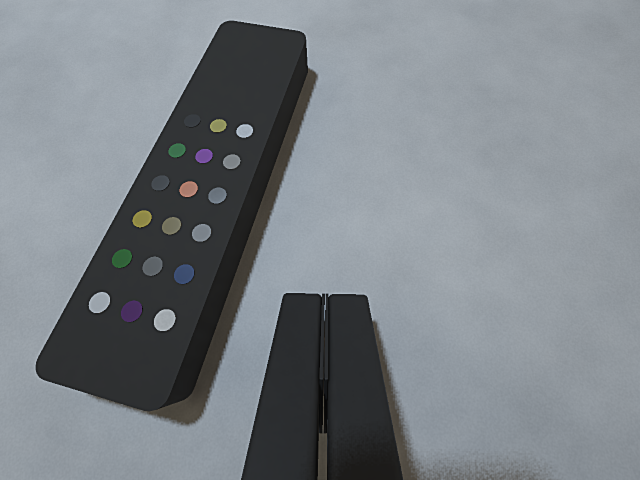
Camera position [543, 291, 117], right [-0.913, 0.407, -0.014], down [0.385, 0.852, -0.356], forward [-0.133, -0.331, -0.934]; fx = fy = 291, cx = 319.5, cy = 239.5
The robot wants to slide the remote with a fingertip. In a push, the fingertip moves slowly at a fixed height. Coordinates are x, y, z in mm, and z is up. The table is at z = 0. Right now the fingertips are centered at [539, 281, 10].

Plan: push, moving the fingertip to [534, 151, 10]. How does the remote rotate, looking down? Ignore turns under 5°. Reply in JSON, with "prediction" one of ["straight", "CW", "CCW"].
{"prediction": "CCW"}
